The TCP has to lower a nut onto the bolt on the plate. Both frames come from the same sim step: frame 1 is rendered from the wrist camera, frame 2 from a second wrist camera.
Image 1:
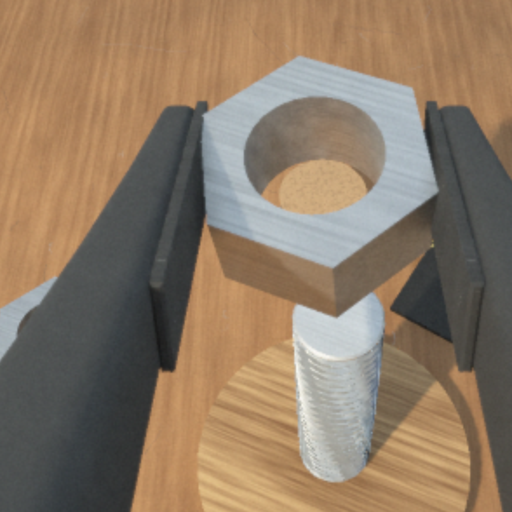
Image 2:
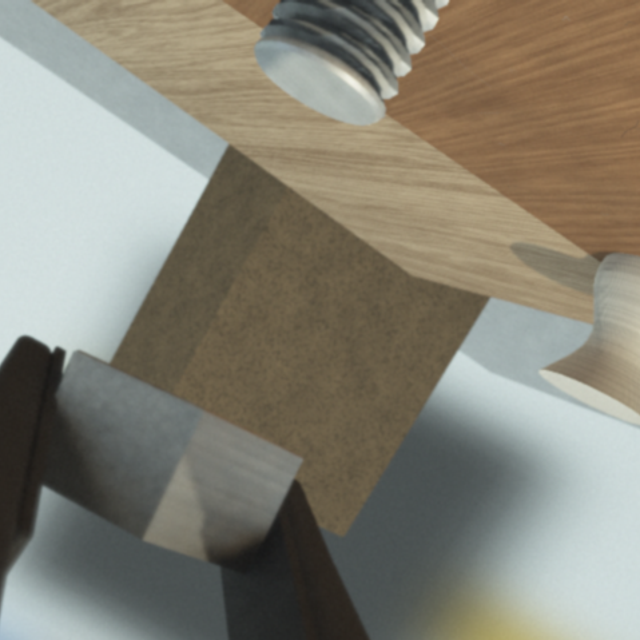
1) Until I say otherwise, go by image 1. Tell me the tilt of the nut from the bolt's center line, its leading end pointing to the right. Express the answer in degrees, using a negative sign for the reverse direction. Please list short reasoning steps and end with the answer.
Leading end at (320, 212)
10 mm back along its center line: (317, 178)
If it were straight, that would be at (320, 173)
The difference has a component of 2.8 px to the left
At about 6.64 px/mm, that's 2.8 / 6.64 = 0.4 mm
Its back end leans asin(0.4 / 10) = 2° that way, so its leading end points to the right
=> 2

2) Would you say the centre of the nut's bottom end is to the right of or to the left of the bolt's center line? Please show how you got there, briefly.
Leading end at (320, 212), bolt at (338, 316)
Gap along the axis ≈ 44.4 mm
Pushed straight on, it lands at (321, 340)
Its miss has a component of 17.6 px to the left
Scale that way ≈ 4.88 px/mm
Offset = 17.6 / 4.88 = 3.6 mm
=> Left

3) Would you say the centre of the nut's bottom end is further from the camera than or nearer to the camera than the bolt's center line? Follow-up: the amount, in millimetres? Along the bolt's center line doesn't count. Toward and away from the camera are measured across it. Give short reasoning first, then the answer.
Image 1: leading end at (320, 212), bolt at (338, 316)
Image 2: leading end at (182, 400), bolt at (314, 87)
Let g be the gap along the axis, d the offset away from image 1's camera, and s the offset to the right in image 1
s ≈ -3.6 mm
In image 1 it looks 16.3 mm out along the axis: 0.48 g + 0.88 d + 0.02 s = 16.3
In image 2 it looks 41.4 mm out along the axis: 0.96 g + 0.27 d - 0.07 s = 41.4
Solving: g = 44.4 mm, d = -5.6 mm
=> 5.6 mm nearer

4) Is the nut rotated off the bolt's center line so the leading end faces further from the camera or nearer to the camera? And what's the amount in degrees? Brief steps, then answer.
If it were straight, the nut would be seen about 36° from end-on
It's seen about 30° from end-on
Its back end leans 36 - 30 = 6° nearer to the camera, so its leading end points further from the camera
=> 6° further
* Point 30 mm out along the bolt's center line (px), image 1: (341, 234)
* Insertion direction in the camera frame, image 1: [0.01, 0.63, 0.78]
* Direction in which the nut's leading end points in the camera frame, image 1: [0.05, 0.55, 0.84]
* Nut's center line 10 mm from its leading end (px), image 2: (151, 466)
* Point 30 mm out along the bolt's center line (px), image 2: (202, 289)
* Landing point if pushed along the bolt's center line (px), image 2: (353, 97)

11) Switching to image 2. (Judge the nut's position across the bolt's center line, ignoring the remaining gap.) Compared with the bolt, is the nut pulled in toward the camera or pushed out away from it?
Pulled in
